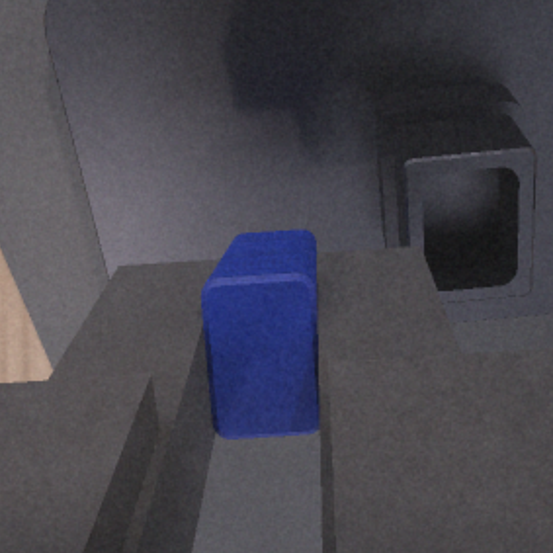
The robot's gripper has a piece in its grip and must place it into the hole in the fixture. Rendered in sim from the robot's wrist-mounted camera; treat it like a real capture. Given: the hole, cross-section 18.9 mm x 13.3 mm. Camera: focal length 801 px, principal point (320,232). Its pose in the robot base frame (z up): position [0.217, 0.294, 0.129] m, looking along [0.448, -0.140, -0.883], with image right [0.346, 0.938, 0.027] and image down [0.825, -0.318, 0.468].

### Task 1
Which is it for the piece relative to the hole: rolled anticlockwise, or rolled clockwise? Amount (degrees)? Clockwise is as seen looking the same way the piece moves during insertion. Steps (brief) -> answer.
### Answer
Across its tip, its midline runs from (240,293) to (314,289)
Matched to the hole, that would run from (240,295) to (314,287)
So it's rolled about 2° clockwise
So: 2 degrees clockwise

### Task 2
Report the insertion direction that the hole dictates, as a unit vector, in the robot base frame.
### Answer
[0.00, 0.00, -1.00]

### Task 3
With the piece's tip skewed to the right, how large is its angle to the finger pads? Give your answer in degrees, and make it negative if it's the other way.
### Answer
0

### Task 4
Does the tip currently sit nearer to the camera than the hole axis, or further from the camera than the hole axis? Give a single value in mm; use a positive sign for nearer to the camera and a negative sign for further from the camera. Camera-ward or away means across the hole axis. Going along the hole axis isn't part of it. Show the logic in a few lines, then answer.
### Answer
Tip at (277,291), hole at (471,231)
Gap along the axis ≈ 2.8 mm
Pushed straight in, it lands at (278,281)
Its miss has a component of 16.4 px further from the camera
Scale that way ≈ 6.1 px/mm
Offset = 16.4 / 6.1 = 2.7 mm
So: -2.7

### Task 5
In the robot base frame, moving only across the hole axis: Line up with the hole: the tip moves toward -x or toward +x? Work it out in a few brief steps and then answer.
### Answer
Move to the right ≈ 28.1 mm, along [0.17, 0.98, 0.00]
Move further from the camera ≈ -2.7 mm, along [0.98, -0.17, 0.00]
x: 28.1 × 0.17 + -2.7 × 0.98 = 2.1 mm
So: +x

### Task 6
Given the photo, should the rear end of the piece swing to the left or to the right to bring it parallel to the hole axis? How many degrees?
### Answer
2 degrees left

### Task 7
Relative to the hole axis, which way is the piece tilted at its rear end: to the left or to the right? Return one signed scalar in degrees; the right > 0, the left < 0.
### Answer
2

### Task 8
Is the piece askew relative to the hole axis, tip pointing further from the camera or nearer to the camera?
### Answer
further

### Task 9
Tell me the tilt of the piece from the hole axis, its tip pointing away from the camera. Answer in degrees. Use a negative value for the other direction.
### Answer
19

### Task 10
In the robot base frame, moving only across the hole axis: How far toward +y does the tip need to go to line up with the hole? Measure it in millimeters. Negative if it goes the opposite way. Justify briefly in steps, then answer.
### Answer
Move to the right ≈ 28.1 mm, along [0.17, 0.98, 0.00]
Move further from the camera ≈ -2.7 mm, along [0.98, -0.17, 0.00]
y: 28.1 × 0.98 + -2.7 × -0.17 = 28.0 mm
So: 28.0

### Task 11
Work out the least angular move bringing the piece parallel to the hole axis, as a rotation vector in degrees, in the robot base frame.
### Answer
[5, 18, 0]

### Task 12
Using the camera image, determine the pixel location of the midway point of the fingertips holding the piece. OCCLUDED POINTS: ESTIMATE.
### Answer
(273,302)

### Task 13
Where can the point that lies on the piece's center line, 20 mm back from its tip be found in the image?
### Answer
(269,330)

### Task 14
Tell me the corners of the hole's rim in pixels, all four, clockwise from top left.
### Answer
(421,175), (519,165), (517,284), (426,293)

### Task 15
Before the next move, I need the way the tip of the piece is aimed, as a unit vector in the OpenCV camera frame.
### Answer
[0.00, -0.15, 0.99]

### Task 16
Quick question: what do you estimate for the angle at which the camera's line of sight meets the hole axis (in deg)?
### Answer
30

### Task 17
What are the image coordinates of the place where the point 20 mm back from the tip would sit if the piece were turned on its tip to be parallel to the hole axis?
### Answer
(274,381)

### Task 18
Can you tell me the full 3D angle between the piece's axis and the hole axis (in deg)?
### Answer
19
